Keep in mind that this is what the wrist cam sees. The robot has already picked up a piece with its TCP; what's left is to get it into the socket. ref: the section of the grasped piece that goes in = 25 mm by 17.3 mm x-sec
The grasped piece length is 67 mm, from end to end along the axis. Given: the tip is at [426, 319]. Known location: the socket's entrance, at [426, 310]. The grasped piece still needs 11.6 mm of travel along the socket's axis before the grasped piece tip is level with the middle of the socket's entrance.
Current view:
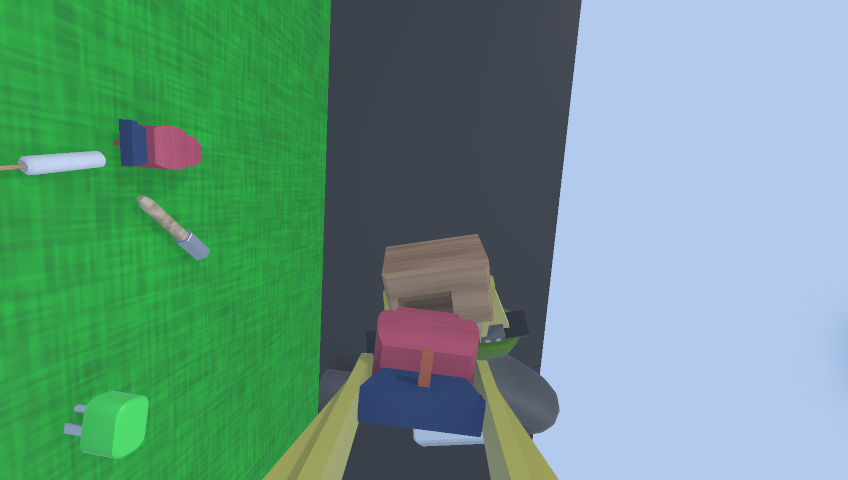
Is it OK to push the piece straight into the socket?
Not yet. Tilt the piece's back end 2.3° to the right and 15.2° away from the viewer, pivoting on its tip. Twist it 15.2° anticlockwise, as seen from its back end. Shift the piece 3.1 mm away from the viewer. Then guide it straight in.
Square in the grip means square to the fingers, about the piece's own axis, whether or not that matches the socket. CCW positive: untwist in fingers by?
+4.0°
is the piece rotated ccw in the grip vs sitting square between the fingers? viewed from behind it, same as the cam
no
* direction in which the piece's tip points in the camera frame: [0.03, -0.14, 0.99]
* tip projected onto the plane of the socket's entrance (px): [425, 304]
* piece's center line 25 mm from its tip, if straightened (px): [428, 358]
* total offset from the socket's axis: 3.1 mm
